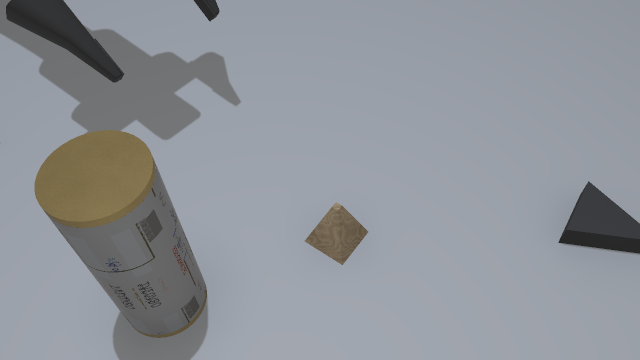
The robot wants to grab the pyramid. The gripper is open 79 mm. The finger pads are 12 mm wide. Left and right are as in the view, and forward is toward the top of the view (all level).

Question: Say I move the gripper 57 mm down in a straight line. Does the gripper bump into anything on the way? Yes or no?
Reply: No
